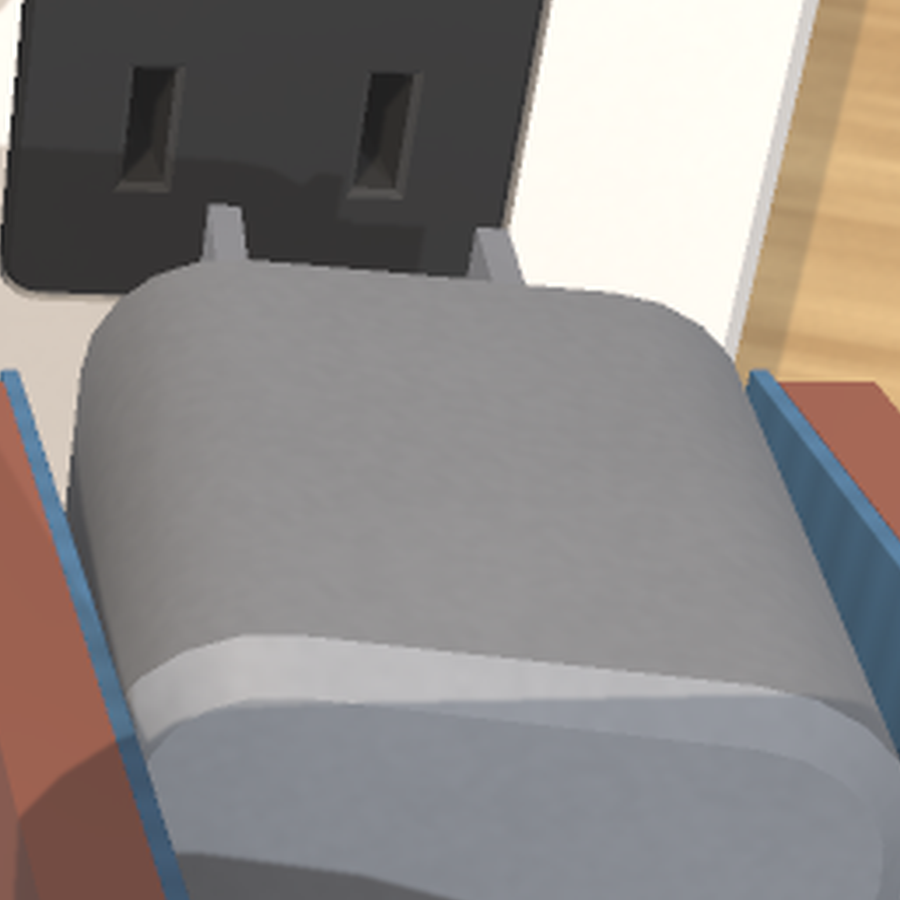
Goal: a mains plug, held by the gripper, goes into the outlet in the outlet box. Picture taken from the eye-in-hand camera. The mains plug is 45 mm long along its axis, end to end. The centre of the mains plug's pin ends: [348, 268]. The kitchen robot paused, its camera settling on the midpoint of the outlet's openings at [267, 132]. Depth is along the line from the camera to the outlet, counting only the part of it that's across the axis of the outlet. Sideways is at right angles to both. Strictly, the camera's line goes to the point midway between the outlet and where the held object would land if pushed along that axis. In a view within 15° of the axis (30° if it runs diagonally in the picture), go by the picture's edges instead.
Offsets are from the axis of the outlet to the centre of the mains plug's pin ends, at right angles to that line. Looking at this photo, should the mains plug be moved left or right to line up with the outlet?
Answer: It should be moved left.
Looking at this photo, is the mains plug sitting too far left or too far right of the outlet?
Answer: It's sitting too far right.
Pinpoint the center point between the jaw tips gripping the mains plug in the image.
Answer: [359, 511]
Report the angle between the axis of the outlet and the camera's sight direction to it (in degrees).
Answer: 30.5°
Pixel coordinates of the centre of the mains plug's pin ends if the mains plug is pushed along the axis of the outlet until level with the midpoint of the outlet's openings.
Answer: [285, 125]
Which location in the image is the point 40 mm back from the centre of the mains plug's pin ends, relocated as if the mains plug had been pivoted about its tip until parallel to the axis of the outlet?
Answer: [595, 833]
